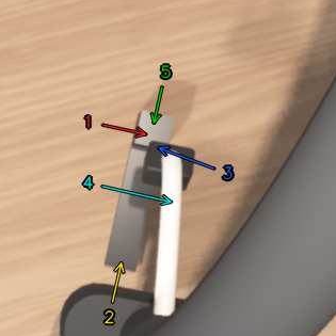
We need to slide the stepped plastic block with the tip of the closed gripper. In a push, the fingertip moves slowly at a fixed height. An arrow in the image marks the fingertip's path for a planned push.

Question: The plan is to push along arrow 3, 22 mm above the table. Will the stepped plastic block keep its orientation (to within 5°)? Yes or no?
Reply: No
